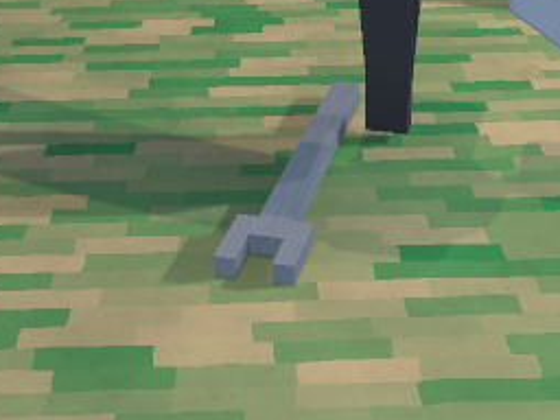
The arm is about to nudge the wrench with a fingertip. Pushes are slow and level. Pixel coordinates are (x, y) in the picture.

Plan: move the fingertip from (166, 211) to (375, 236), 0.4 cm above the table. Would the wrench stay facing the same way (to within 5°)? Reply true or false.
false

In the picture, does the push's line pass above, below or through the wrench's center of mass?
Below it
